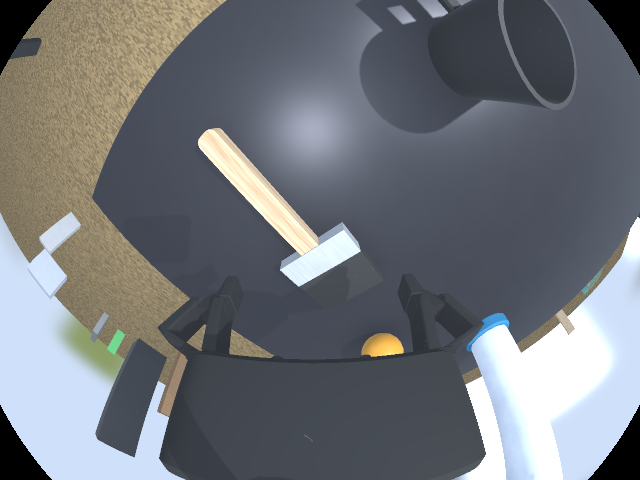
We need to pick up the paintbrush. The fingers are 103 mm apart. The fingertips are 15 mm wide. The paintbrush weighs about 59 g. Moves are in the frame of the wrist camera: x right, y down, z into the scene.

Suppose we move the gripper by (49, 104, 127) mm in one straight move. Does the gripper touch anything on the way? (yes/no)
yes

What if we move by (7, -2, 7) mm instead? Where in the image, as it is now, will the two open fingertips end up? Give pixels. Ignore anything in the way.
(254, 280) and (406, 278)

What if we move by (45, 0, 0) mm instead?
(309, 287) and (455, 280)

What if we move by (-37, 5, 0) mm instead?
(193, 290) and (343, 293)

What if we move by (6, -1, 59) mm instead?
(269, 272) and (383, 270)

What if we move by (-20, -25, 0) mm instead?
(212, 247) and (370, 245)

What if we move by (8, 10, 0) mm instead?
(253, 301) and (409, 298)

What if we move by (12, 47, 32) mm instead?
(272, 334) and (396, 330)

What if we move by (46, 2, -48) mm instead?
(308, 317) and (503, 297)
